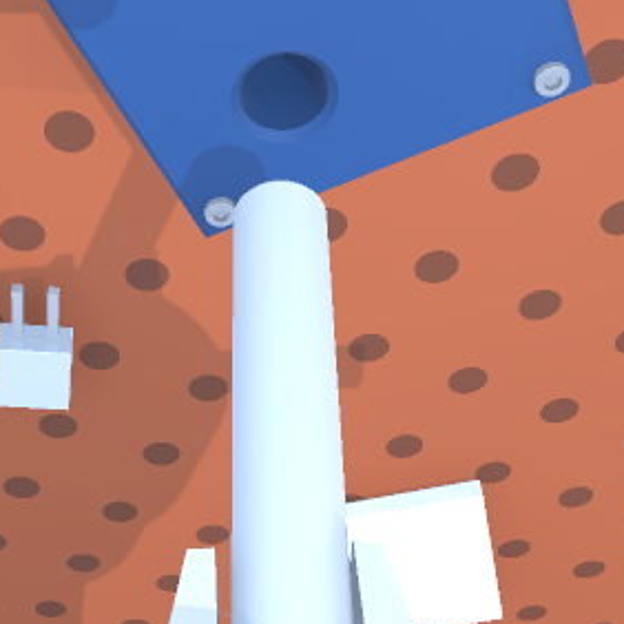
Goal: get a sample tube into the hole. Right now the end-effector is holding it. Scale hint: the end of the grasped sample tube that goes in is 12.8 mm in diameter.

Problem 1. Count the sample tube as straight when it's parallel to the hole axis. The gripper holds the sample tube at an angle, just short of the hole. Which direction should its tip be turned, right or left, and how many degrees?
Left, 3 degrees
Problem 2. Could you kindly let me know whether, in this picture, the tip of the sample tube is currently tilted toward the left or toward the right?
The tip is tilted toward the right.
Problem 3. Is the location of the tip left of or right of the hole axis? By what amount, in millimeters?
Left, 2 mm
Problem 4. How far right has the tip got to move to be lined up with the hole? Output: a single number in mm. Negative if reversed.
2
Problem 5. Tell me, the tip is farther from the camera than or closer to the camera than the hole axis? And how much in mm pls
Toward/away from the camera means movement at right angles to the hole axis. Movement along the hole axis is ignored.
Closer, 1 mm
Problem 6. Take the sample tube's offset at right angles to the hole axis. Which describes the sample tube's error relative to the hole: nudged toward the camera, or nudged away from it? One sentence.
It's nudged toward the camera.
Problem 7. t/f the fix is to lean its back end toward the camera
true
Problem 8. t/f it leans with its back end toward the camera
false
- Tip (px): (279, 212)
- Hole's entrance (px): (284, 98)
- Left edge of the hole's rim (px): (239, 103)
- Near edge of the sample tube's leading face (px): (276, 180)
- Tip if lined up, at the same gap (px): (297, 216)
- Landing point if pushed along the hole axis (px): (268, 94)
